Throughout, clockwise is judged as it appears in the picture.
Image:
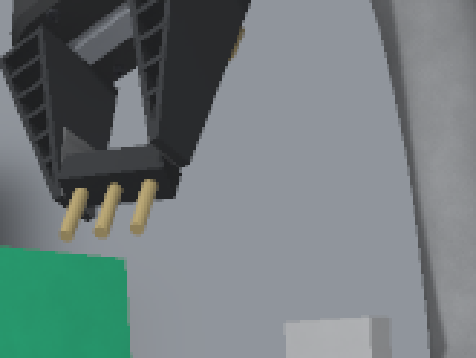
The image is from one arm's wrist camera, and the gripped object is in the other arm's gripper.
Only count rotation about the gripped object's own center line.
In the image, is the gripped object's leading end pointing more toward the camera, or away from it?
Toward
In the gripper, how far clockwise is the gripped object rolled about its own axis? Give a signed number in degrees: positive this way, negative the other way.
23.4
